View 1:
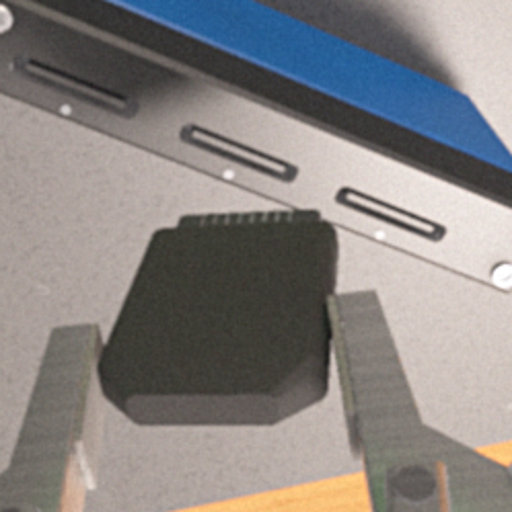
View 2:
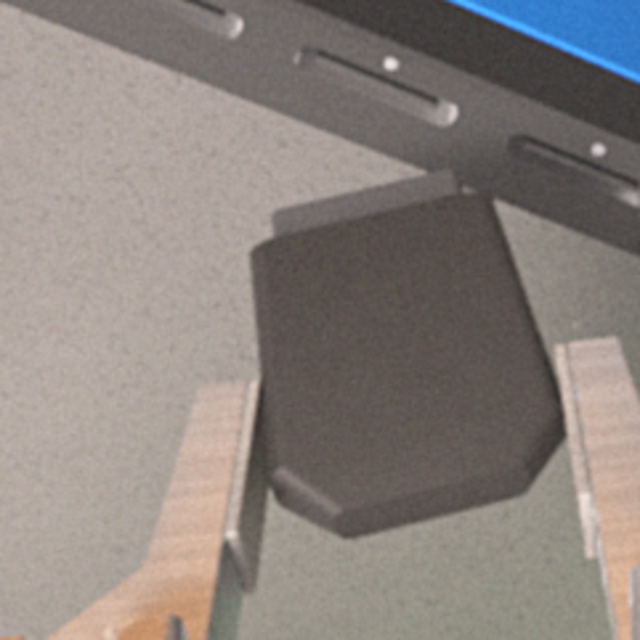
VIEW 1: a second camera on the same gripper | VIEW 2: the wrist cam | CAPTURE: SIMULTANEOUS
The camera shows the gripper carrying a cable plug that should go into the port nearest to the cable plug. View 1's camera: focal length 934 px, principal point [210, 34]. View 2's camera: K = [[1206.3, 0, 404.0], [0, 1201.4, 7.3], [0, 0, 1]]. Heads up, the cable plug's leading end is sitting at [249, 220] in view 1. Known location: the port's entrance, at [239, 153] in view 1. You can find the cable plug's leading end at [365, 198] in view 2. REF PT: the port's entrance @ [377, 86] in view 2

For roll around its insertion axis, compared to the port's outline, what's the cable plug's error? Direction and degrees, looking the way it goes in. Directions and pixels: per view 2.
Counterclockwise 34.4°
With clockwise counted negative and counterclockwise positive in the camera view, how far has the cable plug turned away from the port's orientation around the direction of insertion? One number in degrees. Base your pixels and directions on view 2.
+34.4°
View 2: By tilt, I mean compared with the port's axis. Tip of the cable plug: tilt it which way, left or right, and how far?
12.6° to the right
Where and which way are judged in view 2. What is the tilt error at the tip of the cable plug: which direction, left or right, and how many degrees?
Left, 12.6°
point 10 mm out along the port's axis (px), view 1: [243, 177]
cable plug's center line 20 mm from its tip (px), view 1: [233, 285]
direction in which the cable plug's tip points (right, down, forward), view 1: [0.17, -0.34, 0.92]
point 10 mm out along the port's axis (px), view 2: [372, 125]
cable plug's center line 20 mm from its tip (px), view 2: [388, 304]
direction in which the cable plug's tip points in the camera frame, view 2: [-0.17, -0.53, 0.83]
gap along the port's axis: 26.3 mm
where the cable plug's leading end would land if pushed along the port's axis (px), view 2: [378, 87]
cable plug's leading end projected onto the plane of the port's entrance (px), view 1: [238, 153]
